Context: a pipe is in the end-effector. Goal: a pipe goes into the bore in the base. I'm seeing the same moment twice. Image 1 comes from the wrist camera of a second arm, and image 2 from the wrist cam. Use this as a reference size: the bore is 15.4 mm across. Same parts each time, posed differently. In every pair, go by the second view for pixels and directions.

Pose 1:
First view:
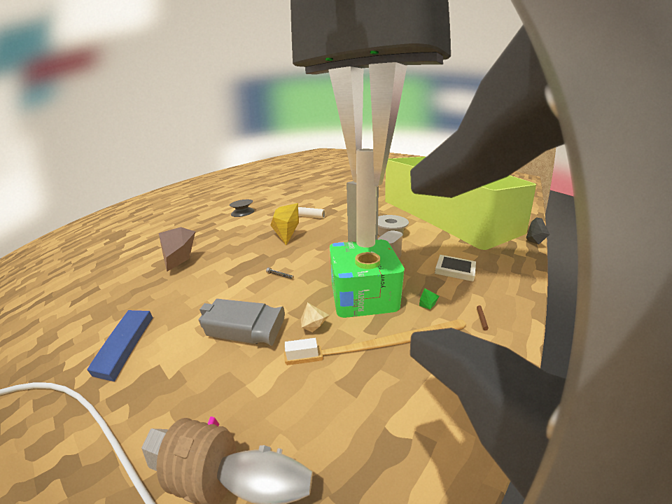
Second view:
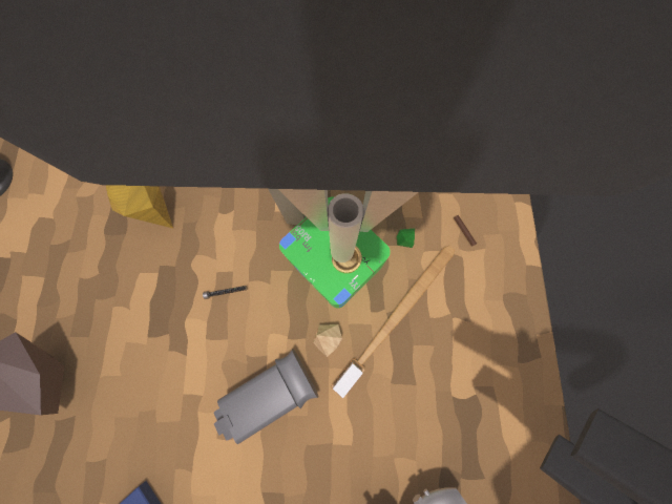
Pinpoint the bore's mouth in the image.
[346, 257]
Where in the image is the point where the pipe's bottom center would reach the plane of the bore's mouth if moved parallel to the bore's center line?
[342, 255]

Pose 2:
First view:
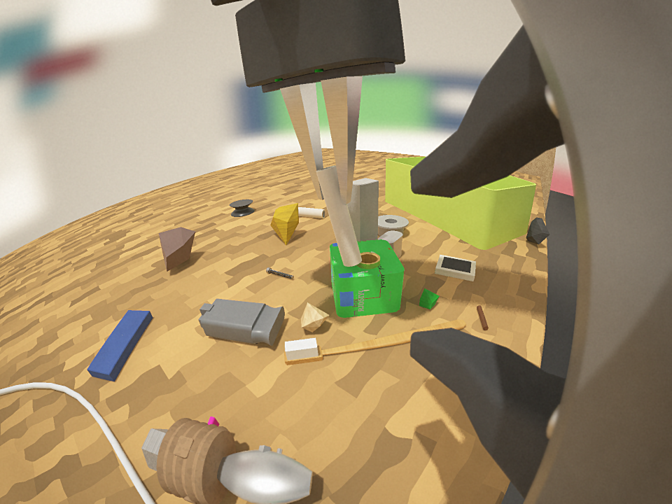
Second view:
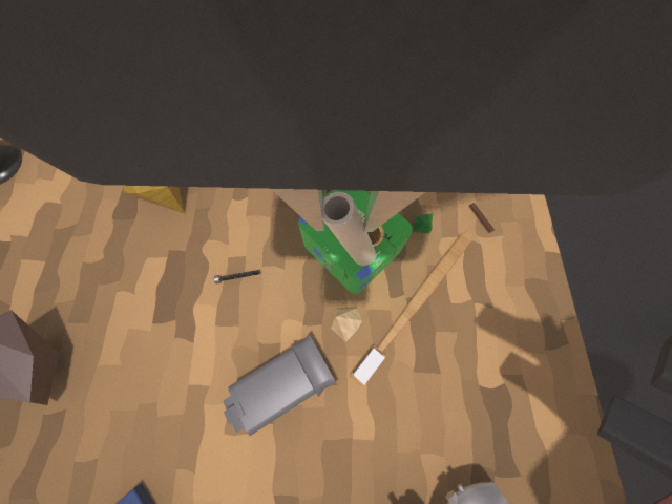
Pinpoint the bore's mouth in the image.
[368, 232]
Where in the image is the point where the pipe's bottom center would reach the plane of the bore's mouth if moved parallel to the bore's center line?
[363, 255]

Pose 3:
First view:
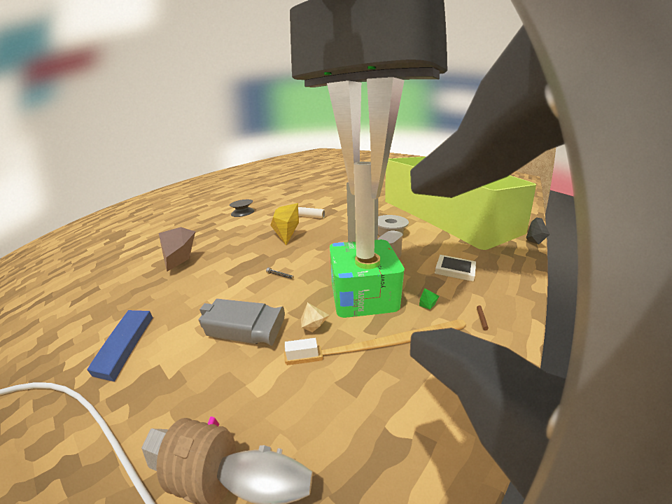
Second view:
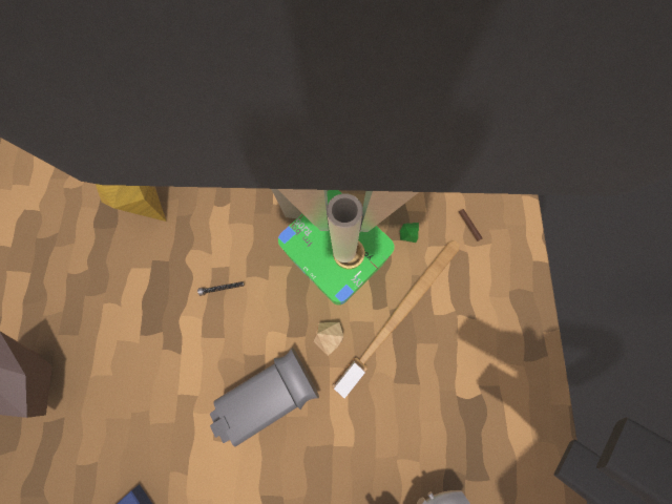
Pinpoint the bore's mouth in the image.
[348, 252]
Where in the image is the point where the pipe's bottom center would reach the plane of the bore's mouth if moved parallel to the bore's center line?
[344, 251]

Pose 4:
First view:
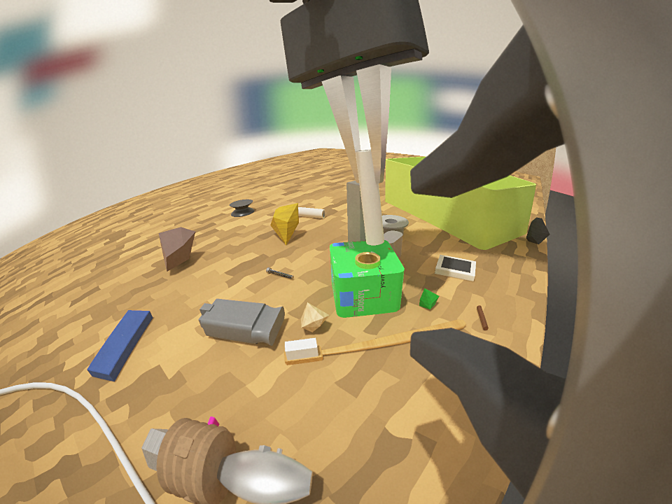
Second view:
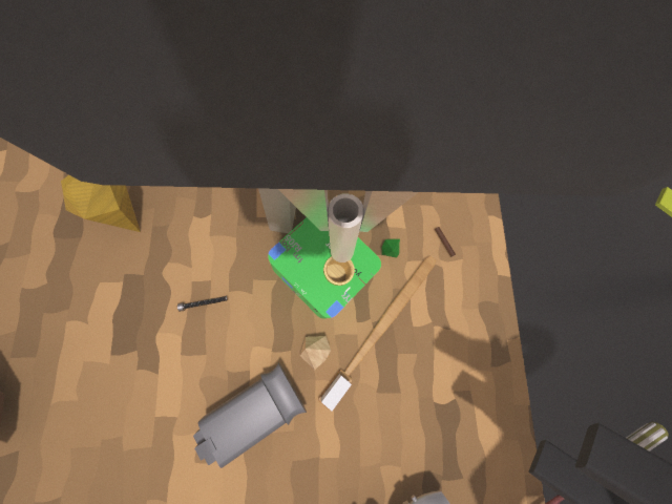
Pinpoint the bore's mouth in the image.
[339, 269]
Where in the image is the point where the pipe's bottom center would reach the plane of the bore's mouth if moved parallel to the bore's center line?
[339, 254]
